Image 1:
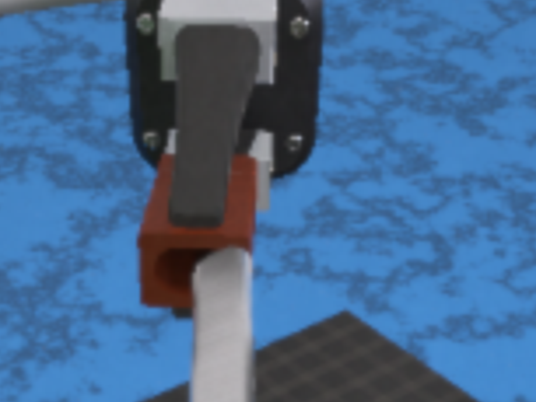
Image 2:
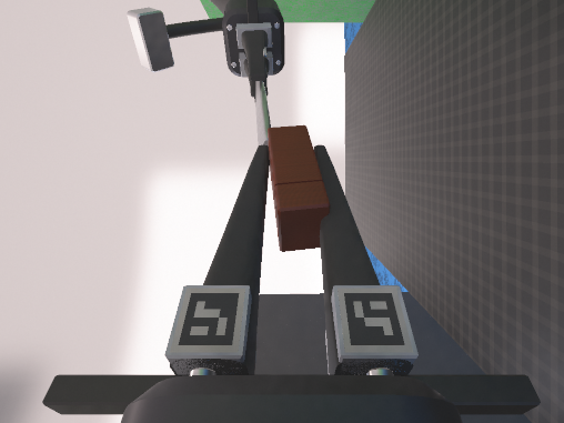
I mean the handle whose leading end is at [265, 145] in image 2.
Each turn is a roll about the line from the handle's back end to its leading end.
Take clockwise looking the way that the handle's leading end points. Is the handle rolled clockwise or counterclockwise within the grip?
Counterclockwise
